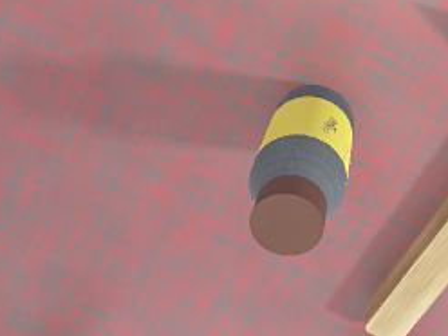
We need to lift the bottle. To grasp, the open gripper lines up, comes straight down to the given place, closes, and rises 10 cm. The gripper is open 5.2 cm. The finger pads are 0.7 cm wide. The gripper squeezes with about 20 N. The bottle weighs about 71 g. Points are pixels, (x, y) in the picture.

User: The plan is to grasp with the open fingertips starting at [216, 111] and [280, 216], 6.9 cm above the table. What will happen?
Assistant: A finger hits the bottle on the way in.
